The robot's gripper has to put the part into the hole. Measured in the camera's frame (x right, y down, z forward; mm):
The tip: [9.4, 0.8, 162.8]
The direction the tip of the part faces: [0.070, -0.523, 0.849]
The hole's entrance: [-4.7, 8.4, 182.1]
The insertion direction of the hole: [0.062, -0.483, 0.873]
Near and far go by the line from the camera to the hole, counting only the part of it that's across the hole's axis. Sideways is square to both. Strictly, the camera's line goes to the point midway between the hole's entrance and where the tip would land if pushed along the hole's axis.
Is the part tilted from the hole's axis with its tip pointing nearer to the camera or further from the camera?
nearer

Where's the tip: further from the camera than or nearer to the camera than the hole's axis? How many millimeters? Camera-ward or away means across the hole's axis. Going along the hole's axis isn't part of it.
17.1 mm nearer

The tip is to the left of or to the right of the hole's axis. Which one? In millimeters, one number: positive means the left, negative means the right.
-13.6
